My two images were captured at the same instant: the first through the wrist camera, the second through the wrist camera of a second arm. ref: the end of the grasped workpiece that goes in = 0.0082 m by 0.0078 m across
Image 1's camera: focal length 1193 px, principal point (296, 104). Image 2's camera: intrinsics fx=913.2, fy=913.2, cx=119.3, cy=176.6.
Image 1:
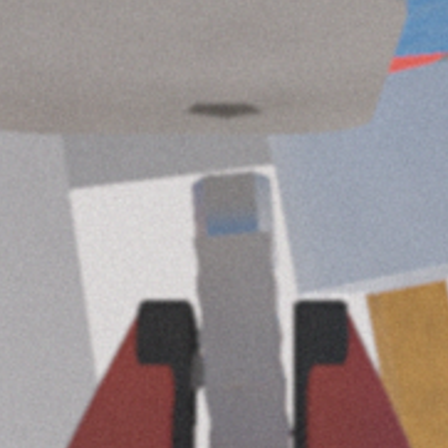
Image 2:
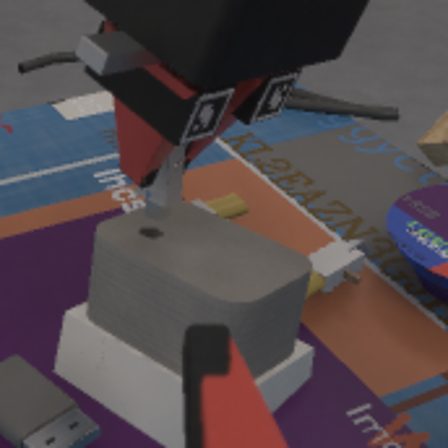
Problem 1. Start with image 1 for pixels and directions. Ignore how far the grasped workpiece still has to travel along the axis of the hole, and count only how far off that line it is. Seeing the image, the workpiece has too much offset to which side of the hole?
The right

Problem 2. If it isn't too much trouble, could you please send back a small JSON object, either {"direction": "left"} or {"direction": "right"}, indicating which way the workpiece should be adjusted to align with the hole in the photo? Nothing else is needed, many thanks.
{"direction": "left"}

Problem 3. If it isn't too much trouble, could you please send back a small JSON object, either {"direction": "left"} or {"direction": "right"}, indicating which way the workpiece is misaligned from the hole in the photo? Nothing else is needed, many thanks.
{"direction": "right"}

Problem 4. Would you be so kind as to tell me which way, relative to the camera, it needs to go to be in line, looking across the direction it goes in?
Away from the camera

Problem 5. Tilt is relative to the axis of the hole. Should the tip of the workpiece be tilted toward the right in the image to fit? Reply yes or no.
yes

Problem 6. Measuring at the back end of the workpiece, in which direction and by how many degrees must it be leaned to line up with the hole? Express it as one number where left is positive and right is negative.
+5.4°

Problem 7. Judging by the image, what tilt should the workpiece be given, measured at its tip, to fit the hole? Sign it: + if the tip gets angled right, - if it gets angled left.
5.4°
